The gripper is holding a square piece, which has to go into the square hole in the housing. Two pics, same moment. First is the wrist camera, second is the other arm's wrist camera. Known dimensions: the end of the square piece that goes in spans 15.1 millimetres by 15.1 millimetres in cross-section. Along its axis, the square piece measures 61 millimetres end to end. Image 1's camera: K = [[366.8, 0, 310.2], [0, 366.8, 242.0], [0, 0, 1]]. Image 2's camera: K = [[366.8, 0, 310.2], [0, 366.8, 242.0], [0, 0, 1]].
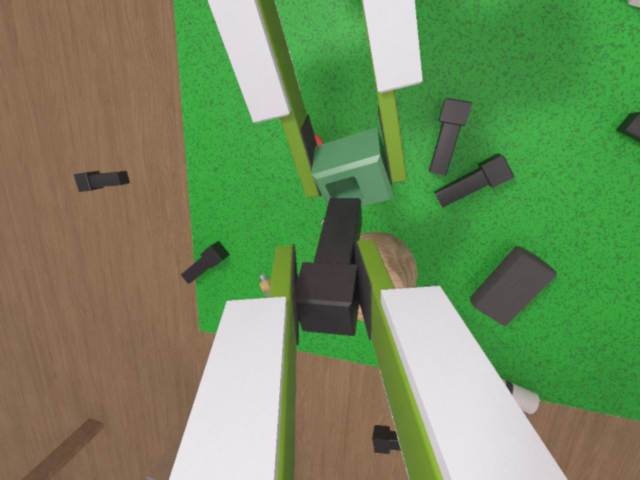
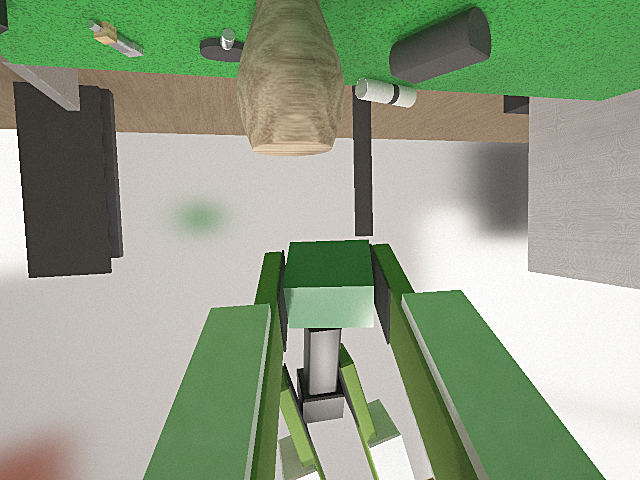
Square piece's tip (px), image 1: [346, 210]
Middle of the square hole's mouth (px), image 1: [344, 191]
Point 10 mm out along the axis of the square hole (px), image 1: [344, 205]
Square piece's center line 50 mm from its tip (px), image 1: [329, 294]
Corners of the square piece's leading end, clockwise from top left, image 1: [328, 197], [361, 198], [362, 222], [332, 221]
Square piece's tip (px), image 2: [322, 319]
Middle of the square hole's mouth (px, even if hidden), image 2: [320, 305]
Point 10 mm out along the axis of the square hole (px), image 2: [322, 321]
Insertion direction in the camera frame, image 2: [-0.09, -0.80, -0.59]
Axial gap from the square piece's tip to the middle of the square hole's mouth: 11.0 mm
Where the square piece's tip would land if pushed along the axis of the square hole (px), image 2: [320, 302]
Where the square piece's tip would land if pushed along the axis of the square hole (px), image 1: [346, 194]

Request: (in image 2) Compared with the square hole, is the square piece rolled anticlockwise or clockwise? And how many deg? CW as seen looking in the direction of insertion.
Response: Clockwise, 14°

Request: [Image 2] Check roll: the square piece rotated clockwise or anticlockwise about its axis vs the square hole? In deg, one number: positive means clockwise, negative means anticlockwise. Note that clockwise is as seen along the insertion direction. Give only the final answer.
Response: 14

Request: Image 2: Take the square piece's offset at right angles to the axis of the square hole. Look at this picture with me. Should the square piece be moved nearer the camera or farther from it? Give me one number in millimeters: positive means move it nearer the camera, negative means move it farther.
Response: +2.0 mm

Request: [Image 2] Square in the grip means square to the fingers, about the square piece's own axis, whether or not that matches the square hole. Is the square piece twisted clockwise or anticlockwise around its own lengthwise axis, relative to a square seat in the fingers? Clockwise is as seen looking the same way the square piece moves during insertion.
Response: Anticlockwise

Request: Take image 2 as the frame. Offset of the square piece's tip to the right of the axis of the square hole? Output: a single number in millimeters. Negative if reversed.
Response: 0.3

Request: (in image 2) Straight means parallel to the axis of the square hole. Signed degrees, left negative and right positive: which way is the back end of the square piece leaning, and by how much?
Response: -6°

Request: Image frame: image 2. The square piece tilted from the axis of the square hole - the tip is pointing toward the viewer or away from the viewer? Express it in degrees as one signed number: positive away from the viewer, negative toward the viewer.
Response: 5

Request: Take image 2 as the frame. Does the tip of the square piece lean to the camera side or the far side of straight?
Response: It leans to the far side, by 5°.

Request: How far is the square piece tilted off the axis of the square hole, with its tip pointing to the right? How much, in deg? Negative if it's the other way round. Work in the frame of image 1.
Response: 7

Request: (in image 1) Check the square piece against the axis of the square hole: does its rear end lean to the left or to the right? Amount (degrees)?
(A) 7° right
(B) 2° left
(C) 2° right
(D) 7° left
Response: D
